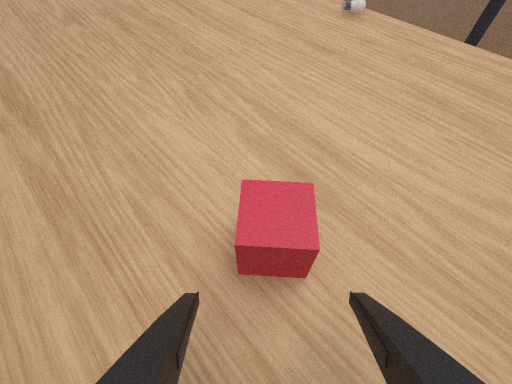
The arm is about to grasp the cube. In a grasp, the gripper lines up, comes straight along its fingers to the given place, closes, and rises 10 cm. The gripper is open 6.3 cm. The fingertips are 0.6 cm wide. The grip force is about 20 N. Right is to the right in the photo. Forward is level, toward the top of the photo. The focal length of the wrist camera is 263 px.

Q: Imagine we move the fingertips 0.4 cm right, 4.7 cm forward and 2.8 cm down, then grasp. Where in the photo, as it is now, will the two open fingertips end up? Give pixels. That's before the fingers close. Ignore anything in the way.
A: [223, 229] and [326, 229]

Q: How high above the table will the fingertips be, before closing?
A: 2.7 cm

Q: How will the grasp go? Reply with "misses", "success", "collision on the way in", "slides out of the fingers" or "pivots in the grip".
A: success
